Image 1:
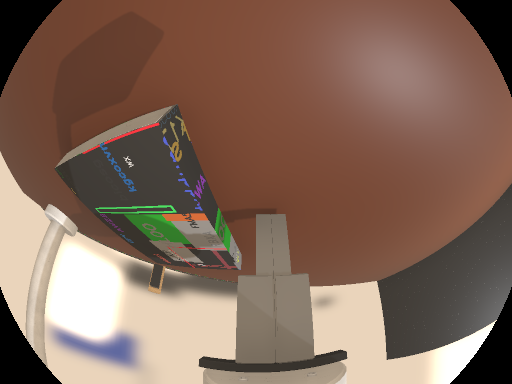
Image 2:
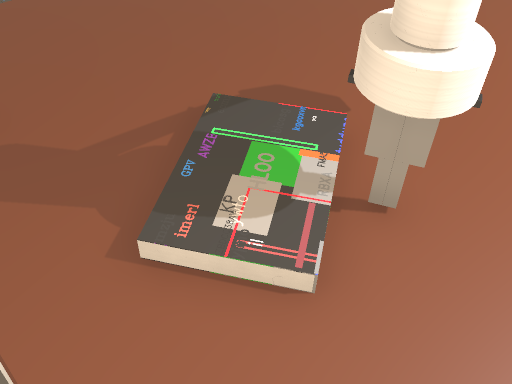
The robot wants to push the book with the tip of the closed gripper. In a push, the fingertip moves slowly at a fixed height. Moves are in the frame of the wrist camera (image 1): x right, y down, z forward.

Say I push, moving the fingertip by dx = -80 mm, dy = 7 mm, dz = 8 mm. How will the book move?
It slides along with almost no turn.

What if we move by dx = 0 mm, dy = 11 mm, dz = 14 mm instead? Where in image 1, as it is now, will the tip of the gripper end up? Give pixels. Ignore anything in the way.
[268, 226]
